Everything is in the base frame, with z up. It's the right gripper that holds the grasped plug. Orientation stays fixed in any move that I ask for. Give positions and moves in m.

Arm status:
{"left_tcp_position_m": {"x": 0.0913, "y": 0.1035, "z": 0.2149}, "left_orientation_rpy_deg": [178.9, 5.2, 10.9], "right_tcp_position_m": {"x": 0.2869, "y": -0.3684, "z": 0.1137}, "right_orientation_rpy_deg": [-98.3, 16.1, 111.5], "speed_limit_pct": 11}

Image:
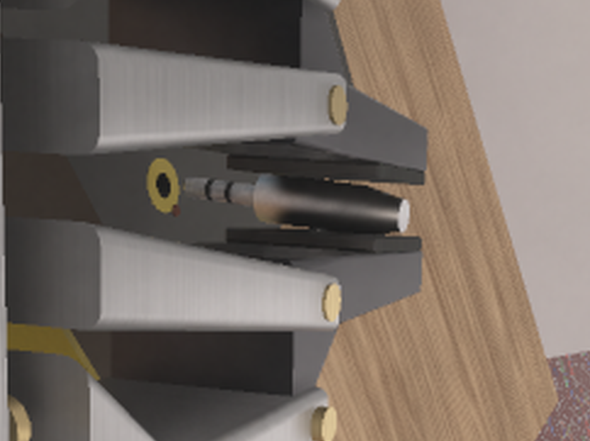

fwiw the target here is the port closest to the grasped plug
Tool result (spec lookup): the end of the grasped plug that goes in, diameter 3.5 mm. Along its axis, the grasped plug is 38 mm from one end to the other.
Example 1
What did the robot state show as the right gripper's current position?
{"x": 0.2869, "y": -0.3684, "z": 0.1137}
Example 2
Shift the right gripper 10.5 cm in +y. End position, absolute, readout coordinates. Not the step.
{"x": 0.2869, "y": -0.2634, "z": 0.1137}
